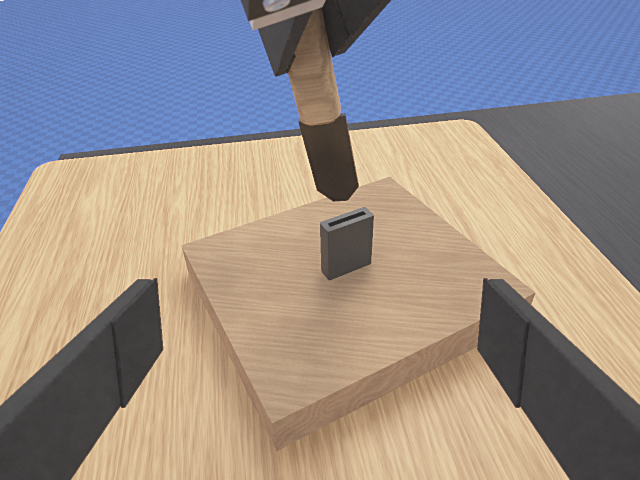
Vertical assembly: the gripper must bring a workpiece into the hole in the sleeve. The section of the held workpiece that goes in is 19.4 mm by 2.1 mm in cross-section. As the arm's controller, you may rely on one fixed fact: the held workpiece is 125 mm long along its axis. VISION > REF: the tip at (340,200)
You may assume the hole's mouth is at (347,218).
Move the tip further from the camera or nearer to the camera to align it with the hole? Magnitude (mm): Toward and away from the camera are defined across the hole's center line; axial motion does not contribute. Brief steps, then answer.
Tip at (340,200), hole at (347,218)
Gap along the axis ≈ 11.0 mm
Pushed straight in, it lands at (340,219)
Its miss has a component of 0.6 px nearer to the camera
Scale that way ≈ 1.25 px/mm
Offset = 0.6 / 1.25 = 0.5 mm
=> 0.5 mm further
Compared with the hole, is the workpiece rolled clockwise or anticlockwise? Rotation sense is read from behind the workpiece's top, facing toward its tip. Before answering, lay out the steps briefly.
Across its tip, its midline runs from (333,201) to (347,199)
Matched to the hole, that would run from (334,203) to (346,197)
So it's rolled about 35° clockwise
=> clockwise
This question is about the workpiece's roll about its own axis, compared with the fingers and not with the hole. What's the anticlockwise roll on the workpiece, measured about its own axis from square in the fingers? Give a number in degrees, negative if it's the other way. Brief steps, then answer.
Across its tip, its midline runs from (333,201) to (347,199)
Square in the fingers, that would run from (334,203) to (347,197)
So it's rolled about 25° clockwise
=> -25
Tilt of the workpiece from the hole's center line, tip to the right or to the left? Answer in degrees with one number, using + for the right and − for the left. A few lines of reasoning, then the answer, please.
Tip at (340,200)
50 mm back along its center line: (319,105)
If it were straight, that would be at (341,97)
The difference has a component of 21.8 px to the left
At about 2.51 px/mm, that's 21.8 / 2.51 = 8.7 mm
Its top leans asin(8.7 / 50) = 10° that way, so its tip points to the right
=> 10
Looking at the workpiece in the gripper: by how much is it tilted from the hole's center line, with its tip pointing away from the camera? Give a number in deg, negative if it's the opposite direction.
6
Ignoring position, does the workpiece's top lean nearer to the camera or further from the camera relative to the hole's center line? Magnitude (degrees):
6° nearer
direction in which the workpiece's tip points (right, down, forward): [0.20, 0.70, 0.69]
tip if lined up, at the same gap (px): (347,199)
